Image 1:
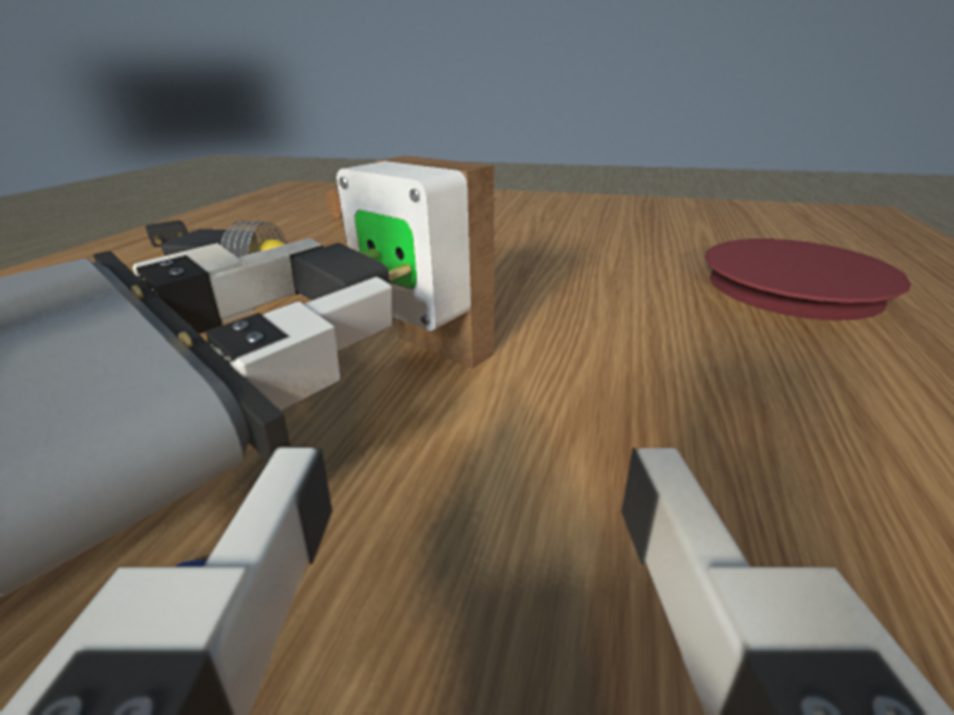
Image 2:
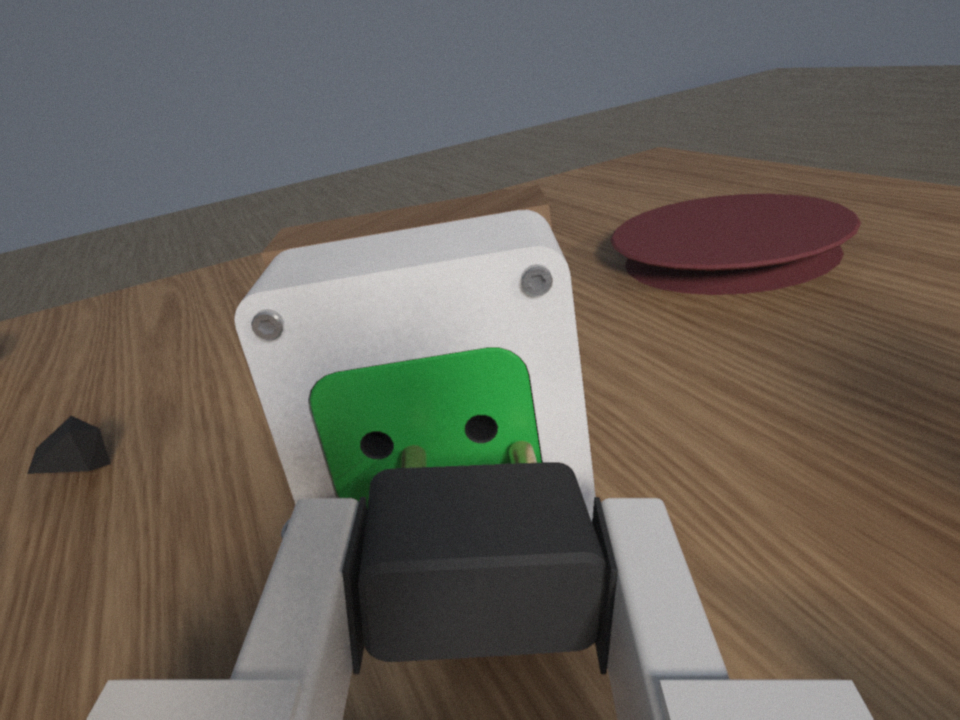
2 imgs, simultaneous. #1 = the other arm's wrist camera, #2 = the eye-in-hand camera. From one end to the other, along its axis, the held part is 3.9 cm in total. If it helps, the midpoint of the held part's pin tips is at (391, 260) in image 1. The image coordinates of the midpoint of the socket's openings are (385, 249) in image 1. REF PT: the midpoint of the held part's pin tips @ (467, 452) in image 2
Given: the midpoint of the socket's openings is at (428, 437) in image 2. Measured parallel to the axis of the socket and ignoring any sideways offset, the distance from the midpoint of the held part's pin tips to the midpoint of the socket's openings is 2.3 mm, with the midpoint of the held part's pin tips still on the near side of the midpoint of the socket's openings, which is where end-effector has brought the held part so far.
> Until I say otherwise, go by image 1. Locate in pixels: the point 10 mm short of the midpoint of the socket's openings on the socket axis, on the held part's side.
(367, 255)
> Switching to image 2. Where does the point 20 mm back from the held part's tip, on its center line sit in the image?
(475, 522)
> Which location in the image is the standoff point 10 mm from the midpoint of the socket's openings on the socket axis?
(427, 468)
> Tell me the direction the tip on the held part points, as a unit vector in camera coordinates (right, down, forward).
[-0.07, -0.42, 0.91]
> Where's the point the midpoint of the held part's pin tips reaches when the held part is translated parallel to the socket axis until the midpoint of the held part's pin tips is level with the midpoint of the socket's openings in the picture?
(467, 445)
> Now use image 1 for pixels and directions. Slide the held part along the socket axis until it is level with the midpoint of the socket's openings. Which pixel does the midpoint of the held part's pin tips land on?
(395, 258)
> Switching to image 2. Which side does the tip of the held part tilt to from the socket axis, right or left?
left
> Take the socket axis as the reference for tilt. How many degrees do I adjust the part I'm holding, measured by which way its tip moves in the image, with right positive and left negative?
2.3°
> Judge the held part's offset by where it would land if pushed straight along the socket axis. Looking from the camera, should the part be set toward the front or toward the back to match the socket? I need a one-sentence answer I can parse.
It should be set toward the front.
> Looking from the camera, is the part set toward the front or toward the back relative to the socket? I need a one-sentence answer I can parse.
It is set toward the back.
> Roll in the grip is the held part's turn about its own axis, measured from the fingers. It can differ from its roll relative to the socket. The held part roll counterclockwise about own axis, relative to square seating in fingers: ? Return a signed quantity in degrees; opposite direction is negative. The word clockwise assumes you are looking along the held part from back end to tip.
0.0
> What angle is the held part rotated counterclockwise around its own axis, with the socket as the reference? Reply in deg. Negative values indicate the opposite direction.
-9.3
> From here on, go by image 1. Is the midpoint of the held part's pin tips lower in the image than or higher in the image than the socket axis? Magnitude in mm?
5.2 mm lower
